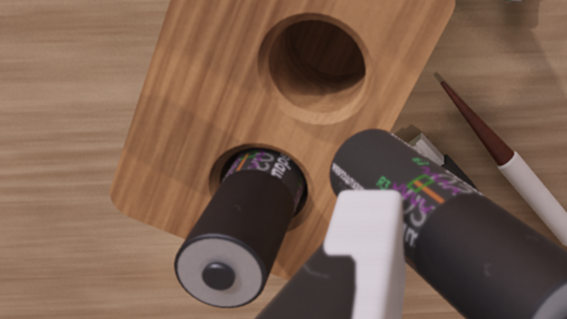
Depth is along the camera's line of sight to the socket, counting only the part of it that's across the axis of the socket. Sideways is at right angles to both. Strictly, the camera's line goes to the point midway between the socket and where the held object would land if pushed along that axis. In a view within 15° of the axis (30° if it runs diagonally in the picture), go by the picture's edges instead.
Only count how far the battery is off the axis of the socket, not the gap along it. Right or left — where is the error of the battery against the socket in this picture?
Right

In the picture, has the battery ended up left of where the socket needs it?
No

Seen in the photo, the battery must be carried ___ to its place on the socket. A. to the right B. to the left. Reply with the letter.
B

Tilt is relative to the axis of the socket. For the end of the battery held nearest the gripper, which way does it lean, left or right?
right

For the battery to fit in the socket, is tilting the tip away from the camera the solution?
No

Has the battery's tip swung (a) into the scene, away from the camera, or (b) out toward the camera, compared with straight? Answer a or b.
a

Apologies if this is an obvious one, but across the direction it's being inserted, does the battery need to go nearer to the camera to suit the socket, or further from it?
nearer
